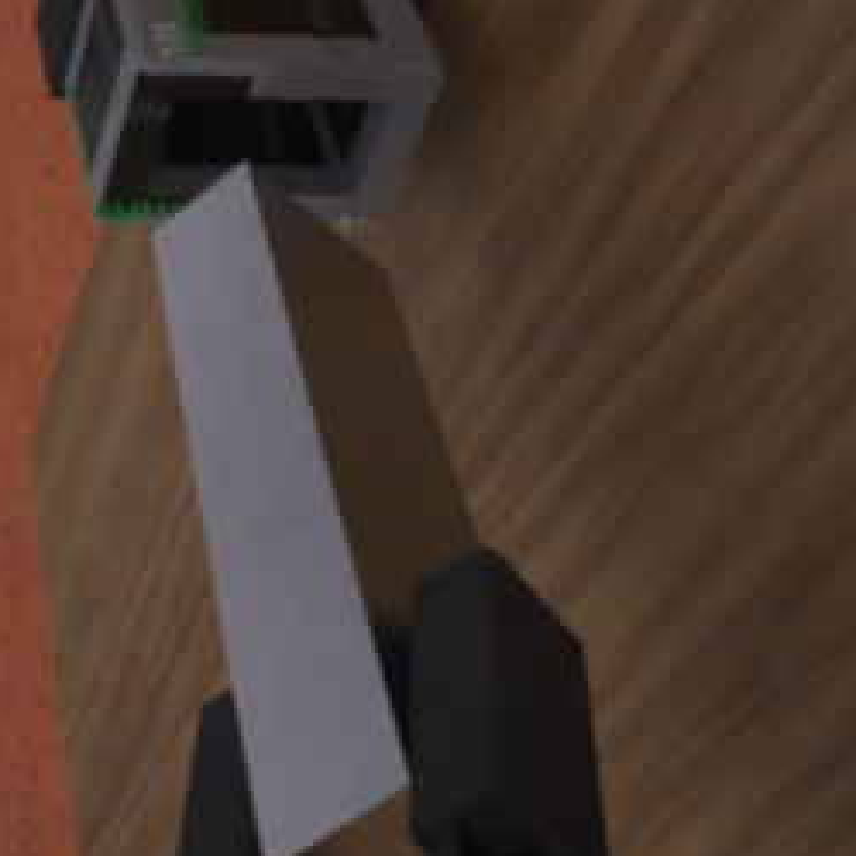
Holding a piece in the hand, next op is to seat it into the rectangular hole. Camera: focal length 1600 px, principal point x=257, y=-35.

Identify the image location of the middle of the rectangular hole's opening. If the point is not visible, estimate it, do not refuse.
x=269, y=148
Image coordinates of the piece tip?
x=271, y=252
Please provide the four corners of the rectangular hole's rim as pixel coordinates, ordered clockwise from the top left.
x=174, y=96, x=393, y=101, x=355, y=195, x=144, y=195
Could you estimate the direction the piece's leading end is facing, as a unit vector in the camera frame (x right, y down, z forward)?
[-0.18, -0.55, 0.82]
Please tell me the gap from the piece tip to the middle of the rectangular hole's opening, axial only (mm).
20 mm
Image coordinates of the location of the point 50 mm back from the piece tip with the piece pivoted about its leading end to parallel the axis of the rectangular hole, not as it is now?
x=399, y=659
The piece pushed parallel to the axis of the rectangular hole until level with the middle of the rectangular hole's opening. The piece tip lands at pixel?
x=233, y=130
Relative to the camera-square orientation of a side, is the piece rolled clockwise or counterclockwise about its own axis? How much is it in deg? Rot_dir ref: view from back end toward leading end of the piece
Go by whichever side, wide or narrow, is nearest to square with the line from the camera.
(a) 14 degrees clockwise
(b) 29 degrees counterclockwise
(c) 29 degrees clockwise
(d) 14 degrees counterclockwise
b
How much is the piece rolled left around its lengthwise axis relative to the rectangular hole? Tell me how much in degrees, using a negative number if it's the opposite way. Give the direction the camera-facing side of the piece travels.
-36
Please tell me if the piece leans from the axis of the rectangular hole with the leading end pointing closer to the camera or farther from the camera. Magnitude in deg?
farther, 7 degrees
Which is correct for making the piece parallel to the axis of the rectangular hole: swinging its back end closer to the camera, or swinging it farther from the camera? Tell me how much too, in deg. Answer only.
farther, 7 degrees
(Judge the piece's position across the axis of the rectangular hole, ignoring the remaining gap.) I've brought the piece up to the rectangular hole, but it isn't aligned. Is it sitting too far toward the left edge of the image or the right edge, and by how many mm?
The left edge, 4 mm
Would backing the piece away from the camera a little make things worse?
No
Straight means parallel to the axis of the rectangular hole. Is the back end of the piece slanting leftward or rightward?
It slants leftward.
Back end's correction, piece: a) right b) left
a
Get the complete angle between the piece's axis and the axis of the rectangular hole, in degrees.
7 degrees
